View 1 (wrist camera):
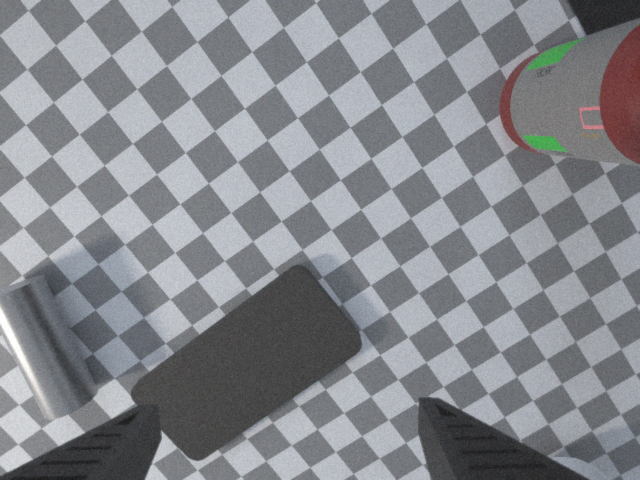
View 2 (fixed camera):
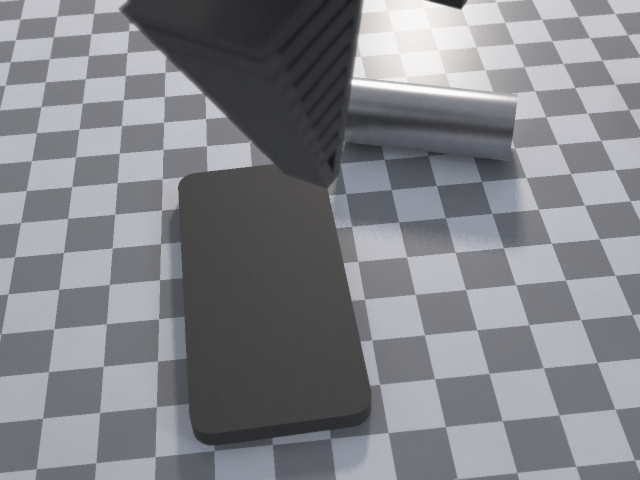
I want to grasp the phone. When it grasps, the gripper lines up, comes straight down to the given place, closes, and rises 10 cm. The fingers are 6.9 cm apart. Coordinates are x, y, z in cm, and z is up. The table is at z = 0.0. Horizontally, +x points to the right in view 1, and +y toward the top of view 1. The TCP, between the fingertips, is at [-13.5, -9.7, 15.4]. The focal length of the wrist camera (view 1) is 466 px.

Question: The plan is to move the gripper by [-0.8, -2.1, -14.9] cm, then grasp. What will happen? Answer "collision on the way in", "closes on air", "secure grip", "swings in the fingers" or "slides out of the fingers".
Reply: slides out of the fingers

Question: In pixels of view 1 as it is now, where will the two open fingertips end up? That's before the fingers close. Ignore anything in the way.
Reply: [232, 297] and [349, 294]

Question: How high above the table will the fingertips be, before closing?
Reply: 0.5 cm

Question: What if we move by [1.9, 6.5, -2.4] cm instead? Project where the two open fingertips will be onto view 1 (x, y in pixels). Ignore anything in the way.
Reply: [237, 168] and [480, 161]

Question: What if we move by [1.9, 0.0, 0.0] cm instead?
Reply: [230, 421] and [488, 414]

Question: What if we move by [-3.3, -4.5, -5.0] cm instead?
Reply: [127, 442] and [301, 437]

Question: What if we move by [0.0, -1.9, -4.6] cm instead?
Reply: [205, 388] and [389, 384]

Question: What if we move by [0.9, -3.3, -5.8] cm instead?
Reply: [236, 404] and [406, 400]

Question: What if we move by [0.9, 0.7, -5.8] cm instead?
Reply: [231, 313] and [410, 308]

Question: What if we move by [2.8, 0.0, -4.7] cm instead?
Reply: [280, 342] and [468, 337]
